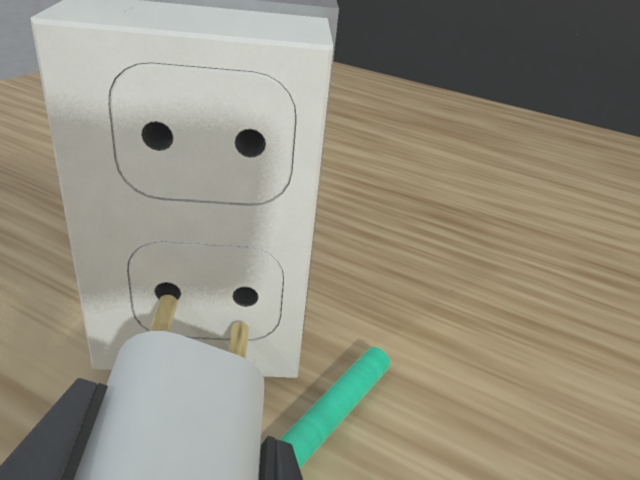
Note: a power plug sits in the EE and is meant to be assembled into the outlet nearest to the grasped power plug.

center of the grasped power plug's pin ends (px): (205, 314)
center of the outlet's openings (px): (206, 294)
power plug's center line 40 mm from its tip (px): (175, 453)
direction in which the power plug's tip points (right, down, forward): [-0.03, -0.55, 0.84]
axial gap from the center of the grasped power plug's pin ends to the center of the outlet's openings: 1.9 mm
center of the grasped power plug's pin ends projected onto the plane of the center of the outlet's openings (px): (206, 309)
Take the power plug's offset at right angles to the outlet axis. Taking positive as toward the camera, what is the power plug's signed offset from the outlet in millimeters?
-4.6 mm
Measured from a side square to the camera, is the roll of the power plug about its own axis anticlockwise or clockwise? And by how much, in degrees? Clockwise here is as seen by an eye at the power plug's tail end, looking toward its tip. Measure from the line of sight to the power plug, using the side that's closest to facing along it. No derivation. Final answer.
clockwise, 13°
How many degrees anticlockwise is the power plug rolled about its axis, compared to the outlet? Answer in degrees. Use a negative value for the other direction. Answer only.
-23
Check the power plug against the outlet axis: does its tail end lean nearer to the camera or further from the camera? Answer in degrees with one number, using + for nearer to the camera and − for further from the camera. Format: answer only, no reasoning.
0
